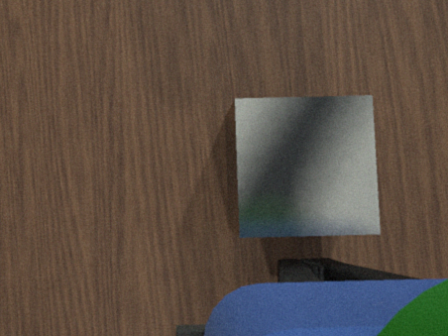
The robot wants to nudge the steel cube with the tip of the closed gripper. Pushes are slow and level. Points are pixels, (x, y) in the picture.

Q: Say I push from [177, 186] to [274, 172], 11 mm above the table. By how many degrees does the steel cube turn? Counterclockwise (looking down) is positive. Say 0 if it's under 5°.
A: 0
